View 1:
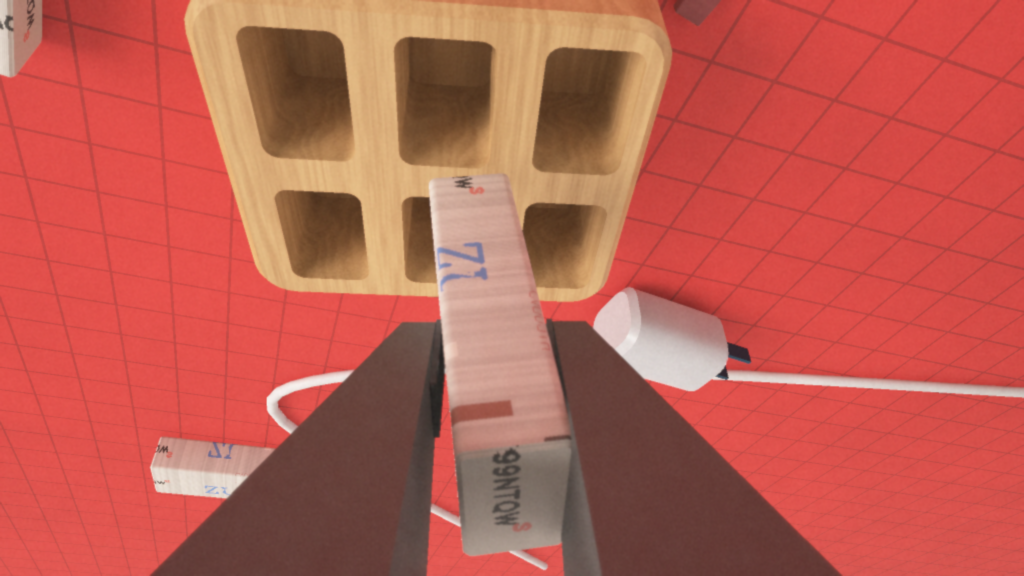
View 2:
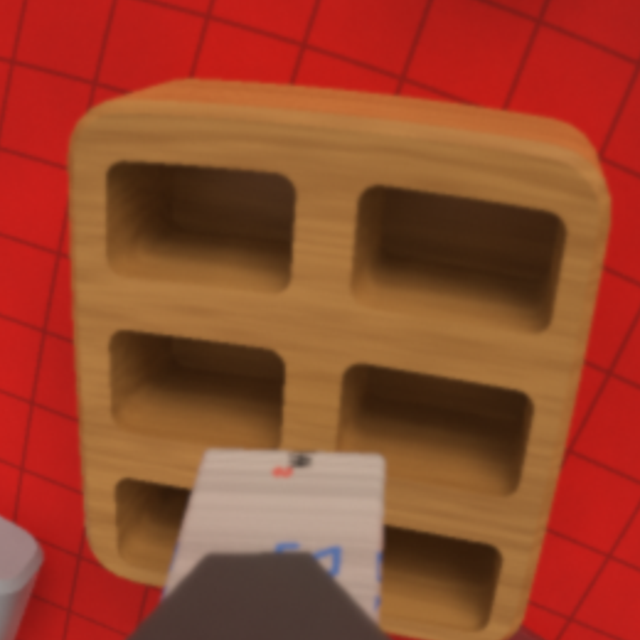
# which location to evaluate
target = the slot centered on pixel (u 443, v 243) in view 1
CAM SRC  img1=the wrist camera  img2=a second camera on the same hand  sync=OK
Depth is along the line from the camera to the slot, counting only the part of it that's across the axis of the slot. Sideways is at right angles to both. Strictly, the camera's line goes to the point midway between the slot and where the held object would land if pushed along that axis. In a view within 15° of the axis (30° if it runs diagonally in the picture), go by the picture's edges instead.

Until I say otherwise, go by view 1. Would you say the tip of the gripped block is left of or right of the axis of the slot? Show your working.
Leading end at [470, 228], slot at [443, 243]
Gap along the axis ≈ 16.6 mm
Pushed straight in, it lands at [472, 178]
Its miss has a component of 25.9 px right
Scale that way ≈ 4.0 px/mm
Offset = 25.9 / 4.0 = 6.5 mm
So: Right
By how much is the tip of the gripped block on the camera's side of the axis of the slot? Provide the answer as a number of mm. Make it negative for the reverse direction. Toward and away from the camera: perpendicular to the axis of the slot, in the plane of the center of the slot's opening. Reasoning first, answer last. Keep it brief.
View 1: leading end at [470, 228], slot at [443, 243]
View 2: leading end at [295, 491], slot at [194, 392]
Let g be the gap along the axis, d the offset away from view 1's camera, and s the offset to the right in view 1
s ≈ 6.5 mm
In view 1 it looks -3.7 mm out along the axis: 0.73 g + 0.68 d - 0.02 s = -3.7
In view 2 it looks 22.7 mm across the axis (right is positive): -0.83 d + 0.56 s = 22.7
Solving: g = 16.5 mm, d = -23.0 mm
So: 23.0
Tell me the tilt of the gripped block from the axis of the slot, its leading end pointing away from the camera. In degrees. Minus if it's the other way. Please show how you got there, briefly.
Leading end at [470, 228]
50 mm back along its center line: [499, 405]
If it were straight, that would be at [465, 431]
The difference has a component of 21.8 px toward the camera
At about 2.84 px/mm, that's 21.8 / 2.84 = 7.7 mm
Its back end leans asin(7.7 / 50) = 9° that way, so its leading end points away from the camera
So: 9
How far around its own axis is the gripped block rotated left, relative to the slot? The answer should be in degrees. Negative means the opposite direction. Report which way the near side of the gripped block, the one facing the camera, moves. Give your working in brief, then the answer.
Across its leading end, its midline runs from [436, 231] to [505, 226]
Matched to the slot, that would run from [436, 229] to [504, 228]
So it's rolled about 4° left
So: 4
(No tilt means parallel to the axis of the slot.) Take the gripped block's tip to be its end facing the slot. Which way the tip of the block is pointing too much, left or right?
It points too much to the left.
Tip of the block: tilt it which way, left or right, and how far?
6° to the right
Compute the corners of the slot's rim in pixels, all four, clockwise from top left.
[400, 195], [486, 199], [479, 285], [405, 282]
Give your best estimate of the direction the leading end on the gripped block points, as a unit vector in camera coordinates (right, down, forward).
[-0.14, -0.67, 0.73]
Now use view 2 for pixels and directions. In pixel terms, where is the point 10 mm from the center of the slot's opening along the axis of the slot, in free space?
[175, 415]
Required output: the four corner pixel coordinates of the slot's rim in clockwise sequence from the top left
[108, 327], [286, 351], [280, 458], [111, 430]
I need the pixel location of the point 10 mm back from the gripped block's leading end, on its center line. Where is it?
[288, 530]
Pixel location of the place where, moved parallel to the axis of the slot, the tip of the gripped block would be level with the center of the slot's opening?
[317, 445]
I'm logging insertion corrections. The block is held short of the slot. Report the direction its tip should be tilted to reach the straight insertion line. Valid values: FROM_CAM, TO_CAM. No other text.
FROM_CAM
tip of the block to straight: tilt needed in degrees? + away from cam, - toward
+2°
